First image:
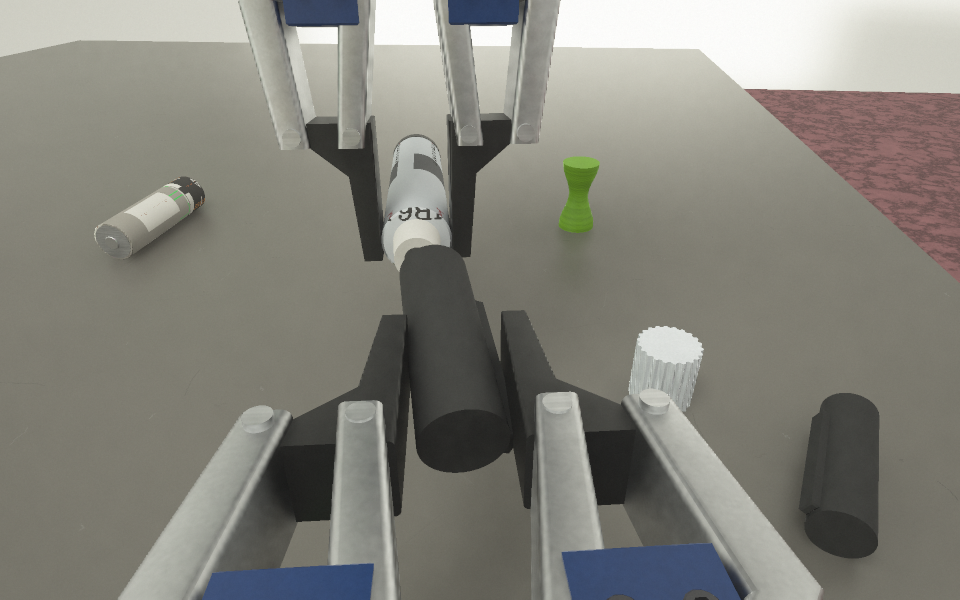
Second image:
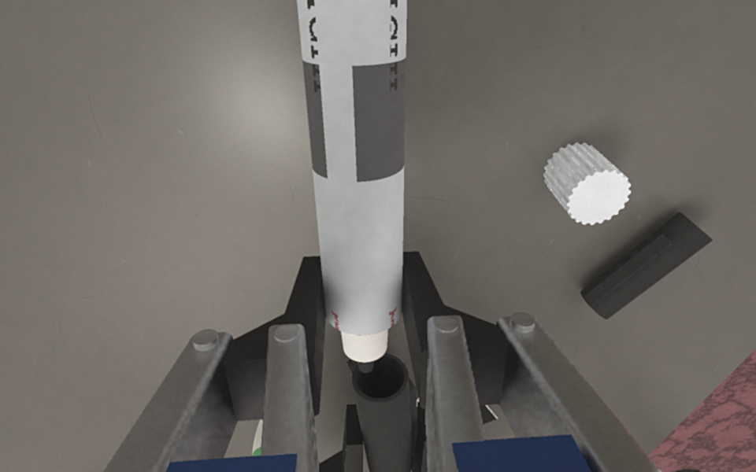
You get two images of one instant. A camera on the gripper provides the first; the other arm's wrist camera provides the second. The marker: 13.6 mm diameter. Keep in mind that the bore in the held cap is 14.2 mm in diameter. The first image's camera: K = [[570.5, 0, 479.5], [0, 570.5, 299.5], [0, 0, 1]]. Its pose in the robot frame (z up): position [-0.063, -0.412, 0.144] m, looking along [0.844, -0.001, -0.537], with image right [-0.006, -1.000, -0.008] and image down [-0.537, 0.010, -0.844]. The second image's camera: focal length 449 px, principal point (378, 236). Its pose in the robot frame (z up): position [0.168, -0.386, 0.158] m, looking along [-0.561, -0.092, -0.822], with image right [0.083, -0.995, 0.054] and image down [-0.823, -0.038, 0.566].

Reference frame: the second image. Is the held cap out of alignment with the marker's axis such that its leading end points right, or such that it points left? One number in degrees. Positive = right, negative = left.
-4

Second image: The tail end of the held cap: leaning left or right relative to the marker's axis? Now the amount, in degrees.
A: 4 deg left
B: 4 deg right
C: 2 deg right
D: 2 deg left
B

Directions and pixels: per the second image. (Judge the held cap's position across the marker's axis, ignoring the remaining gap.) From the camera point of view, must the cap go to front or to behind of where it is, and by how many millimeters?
To behind, 0.9 mm

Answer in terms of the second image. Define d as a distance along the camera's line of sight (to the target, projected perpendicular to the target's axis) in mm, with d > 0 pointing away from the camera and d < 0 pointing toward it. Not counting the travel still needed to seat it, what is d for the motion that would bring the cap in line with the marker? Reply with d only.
0.9

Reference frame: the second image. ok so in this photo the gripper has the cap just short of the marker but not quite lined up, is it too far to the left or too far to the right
too far to the right

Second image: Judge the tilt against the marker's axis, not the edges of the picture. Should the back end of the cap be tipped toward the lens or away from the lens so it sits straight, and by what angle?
Toward the lens, 9°

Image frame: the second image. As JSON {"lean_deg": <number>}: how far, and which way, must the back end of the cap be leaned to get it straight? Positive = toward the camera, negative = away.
{"lean_deg": 9}
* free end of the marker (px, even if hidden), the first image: (417, 272)
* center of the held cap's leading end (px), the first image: (433, 272)
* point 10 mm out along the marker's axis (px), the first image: (417, 289)
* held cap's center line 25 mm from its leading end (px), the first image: (444, 337)
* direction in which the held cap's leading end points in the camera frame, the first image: [-0.17, -0.59, 0.79]
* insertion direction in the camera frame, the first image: [-0.10, -0.46, 0.88]
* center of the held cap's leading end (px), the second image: (380, 376)
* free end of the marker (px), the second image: (366, 367)
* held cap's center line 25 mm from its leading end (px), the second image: (385, 420)
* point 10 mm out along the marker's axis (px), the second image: (366, 391)
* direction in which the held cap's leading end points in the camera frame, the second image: [-0.07, -0.77, -0.63]
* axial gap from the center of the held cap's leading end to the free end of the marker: 2.9 mm
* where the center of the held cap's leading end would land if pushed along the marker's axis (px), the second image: (380, 369)
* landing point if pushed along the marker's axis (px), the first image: (432, 268)
